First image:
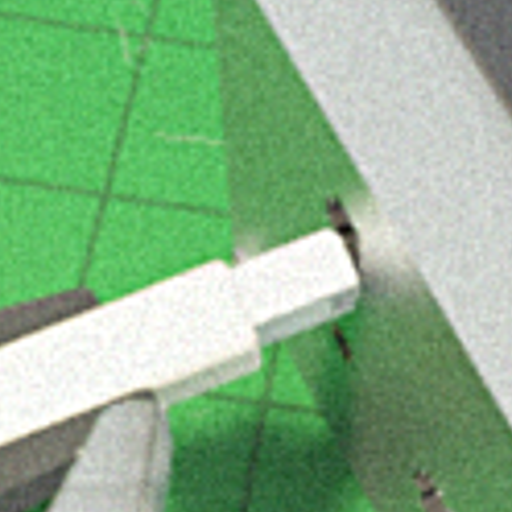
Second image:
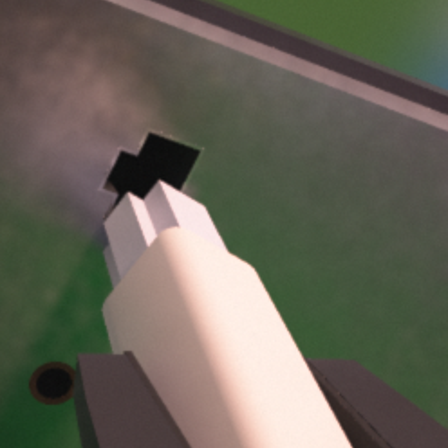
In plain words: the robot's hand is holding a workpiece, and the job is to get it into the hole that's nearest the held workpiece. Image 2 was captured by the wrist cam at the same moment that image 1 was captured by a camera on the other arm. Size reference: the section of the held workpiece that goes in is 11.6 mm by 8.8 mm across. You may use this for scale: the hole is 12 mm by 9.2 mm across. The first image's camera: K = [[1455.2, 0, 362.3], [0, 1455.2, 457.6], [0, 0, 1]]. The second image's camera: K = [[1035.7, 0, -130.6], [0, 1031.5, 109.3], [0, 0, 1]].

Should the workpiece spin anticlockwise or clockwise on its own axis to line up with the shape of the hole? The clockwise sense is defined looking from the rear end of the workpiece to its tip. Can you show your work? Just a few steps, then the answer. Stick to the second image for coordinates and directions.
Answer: Across its tip, its midline runs from (124, 263) to (181, 192)
Matched to the hole, that would run from (131, 266) to (174, 189)
So it's rolled about 10° clockwise
Answer: anticlockwise

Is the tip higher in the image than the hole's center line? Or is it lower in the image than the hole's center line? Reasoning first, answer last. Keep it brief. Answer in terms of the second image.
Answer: Tip at (152, 228), hole at (153, 184)
Gap along the axis ≈ 0.9 mm
Pushed straight in, it lands at (150, 225)
Its miss has a component of 41.3 px toward the bottom of the picture
Scale that way ≈ 7.52 px/mm
Offset = 41.3 / 7.52 = 5.5 mm
Answer: lower

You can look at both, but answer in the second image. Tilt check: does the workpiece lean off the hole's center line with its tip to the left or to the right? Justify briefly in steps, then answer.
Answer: Tip at (152, 228)
30 mm back along its center line: (210, 374)
If it were straight, that would be at (242, 359)
The difference has a component of 29.7 px to the left
At about 10.37 px/mm, that's 29.7 / 10.37 = 2.9 mm
Its rear end leans asin(2.9 / 30) = 6° that way, so its tip points to the right
Answer: right

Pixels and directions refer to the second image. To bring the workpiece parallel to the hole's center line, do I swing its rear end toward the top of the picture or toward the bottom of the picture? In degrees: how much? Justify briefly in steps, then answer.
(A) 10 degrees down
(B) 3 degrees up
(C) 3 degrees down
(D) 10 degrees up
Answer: Tip at (152, 228)
30 mm back along its center line: (210, 374)
If it were straight, that would be at (242, 359)
The difference has a component of 16.3 px toward the bottom of the picture
At about 9.19 px/mm, that's 16.3 / 9.19 = 1.8 mm
Its rear end leans asin(1.8 / 30) = 3° that way, so its tip points toward the top of the picture
Answer: B
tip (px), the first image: (347, 272)
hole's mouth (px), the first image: (346, 237)
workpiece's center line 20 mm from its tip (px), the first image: (207, 329)
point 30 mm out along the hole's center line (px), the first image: (135, 328)
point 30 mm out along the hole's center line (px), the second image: (244, 303)
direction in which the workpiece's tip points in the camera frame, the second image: [0.07, -0.36, 0.93]
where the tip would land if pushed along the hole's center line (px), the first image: (353, 269)

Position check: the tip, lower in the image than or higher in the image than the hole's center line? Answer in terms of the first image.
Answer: lower

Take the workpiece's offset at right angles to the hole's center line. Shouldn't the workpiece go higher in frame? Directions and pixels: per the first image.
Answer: Yes
